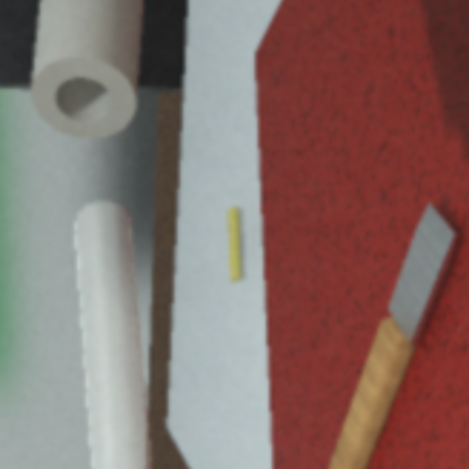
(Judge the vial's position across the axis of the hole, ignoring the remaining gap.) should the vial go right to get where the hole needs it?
no
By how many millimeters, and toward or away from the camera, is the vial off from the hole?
3.5 mm toward the camera.
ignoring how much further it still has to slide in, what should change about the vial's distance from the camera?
make it farther
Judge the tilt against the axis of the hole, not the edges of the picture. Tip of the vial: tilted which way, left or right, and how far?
8° to the left
